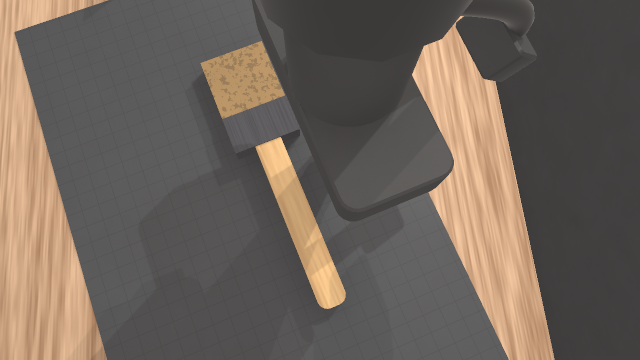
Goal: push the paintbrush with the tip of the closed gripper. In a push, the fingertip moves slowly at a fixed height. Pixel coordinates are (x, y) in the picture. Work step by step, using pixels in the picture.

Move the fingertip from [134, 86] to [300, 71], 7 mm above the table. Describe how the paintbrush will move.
Center of mass: [270, 147]
Looking along the push, its line passes 53 mm left of the center of mass.
Pushing on the left turns it clockwise.
Answer: It slides, and turns clockwise by about 35° (seen from above).
